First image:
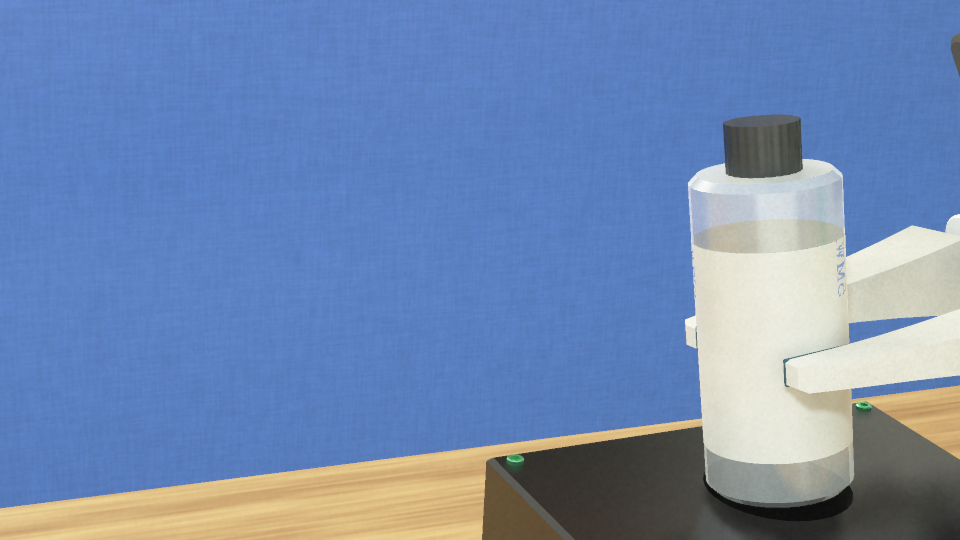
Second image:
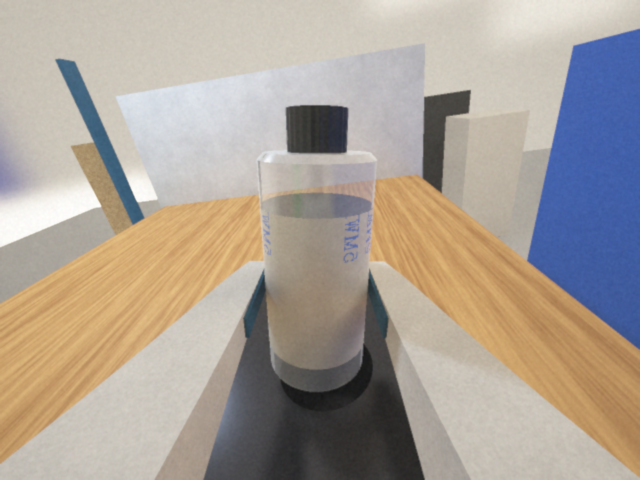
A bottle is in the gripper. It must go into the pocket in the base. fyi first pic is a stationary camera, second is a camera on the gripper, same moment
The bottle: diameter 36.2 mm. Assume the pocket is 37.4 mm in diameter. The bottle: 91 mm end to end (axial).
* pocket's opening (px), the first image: (777, 485)
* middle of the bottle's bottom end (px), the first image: (779, 482)
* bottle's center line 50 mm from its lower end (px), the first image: (769, 288)
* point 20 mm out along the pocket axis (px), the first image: (786, 413)
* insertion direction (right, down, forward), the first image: [-0.05, 0.95, 0.32]
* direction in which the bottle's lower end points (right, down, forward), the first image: [0.09, 0.97, 0.23]
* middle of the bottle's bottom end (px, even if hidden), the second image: (316, 356)
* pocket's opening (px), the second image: (325, 364)
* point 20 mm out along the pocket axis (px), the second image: (318, 327)
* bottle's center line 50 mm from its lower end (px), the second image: (316, 240)
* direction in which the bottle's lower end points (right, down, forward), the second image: [-0.01, 0.94, 0.35]
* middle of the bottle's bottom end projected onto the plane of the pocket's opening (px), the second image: (317, 361)
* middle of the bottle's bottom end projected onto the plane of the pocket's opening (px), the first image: (778, 492)

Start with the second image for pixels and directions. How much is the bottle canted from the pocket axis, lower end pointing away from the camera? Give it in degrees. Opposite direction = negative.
-4

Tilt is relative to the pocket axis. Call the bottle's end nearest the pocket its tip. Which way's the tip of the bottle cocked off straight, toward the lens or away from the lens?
Toward

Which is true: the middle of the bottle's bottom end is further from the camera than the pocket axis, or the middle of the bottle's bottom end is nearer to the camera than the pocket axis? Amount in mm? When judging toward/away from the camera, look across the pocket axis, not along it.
further, 3 mm

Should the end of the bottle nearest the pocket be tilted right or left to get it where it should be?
right

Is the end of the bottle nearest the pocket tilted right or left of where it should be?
left

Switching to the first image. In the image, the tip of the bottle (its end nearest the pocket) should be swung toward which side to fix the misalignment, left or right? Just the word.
left

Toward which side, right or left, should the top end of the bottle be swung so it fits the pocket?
right
